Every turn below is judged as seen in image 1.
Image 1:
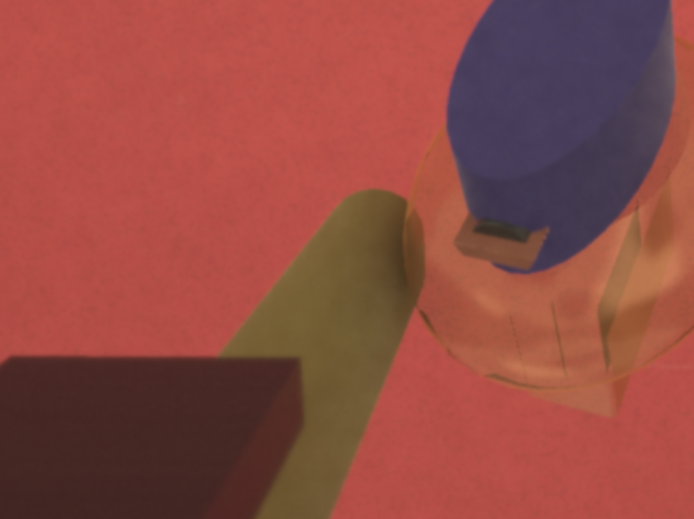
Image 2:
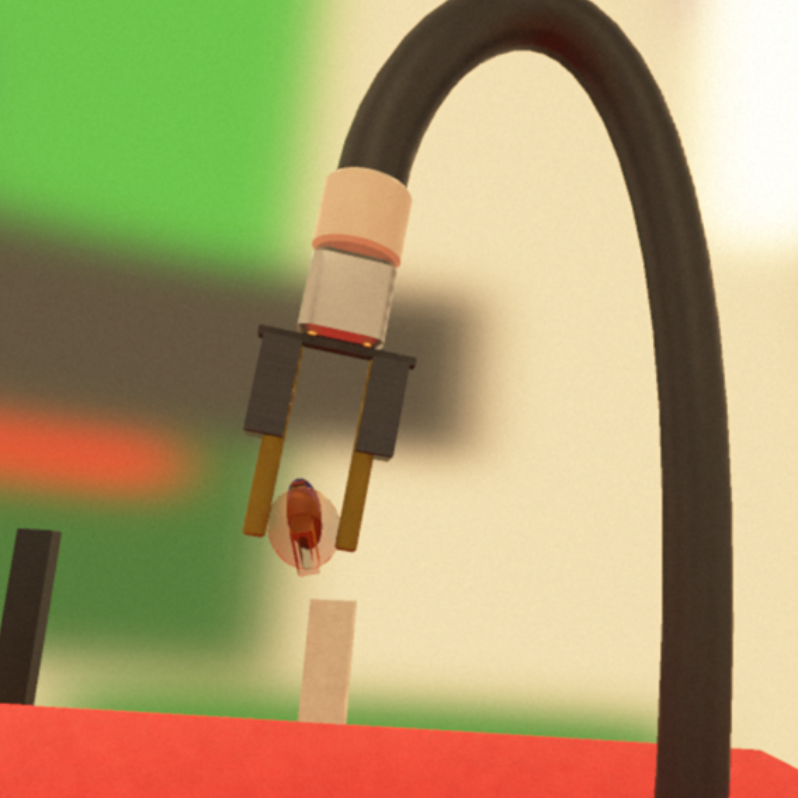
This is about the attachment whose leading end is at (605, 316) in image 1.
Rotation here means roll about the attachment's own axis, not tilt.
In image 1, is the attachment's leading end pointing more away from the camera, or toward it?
away
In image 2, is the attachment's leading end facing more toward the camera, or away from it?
toward
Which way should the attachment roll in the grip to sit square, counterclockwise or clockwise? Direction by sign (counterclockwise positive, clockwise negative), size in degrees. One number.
19
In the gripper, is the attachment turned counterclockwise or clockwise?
clockwise
